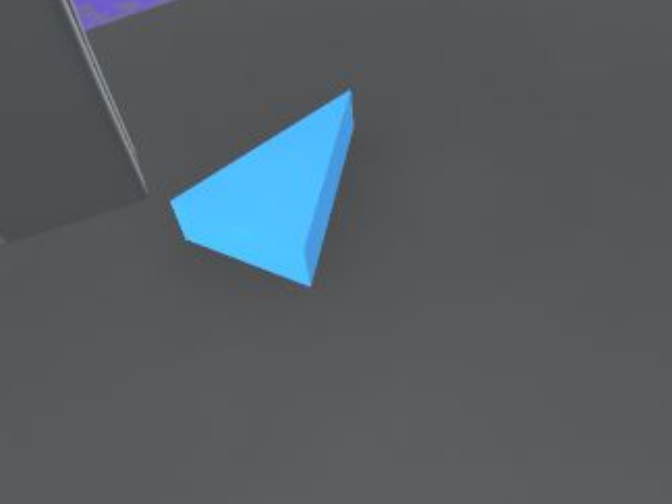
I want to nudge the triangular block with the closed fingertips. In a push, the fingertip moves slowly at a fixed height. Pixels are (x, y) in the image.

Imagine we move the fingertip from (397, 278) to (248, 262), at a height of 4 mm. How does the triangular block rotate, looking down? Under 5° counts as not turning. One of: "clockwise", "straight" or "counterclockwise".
clockwise
